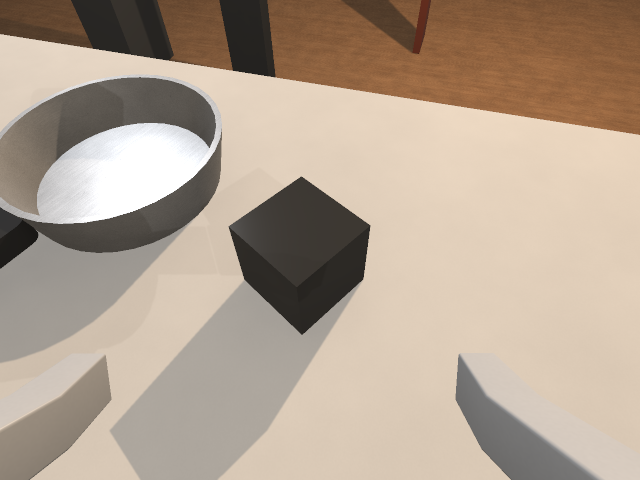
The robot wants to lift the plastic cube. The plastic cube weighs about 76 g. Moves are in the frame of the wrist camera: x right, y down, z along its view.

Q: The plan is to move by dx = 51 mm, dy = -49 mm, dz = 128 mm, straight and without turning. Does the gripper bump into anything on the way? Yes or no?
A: Yes

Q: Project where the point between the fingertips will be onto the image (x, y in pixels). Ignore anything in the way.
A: (399, 205)

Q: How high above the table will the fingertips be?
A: 18 mm

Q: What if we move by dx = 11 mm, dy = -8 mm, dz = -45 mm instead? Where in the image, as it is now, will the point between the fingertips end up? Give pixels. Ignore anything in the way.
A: (344, 441)

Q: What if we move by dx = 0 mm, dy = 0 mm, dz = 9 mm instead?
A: (285, 365)
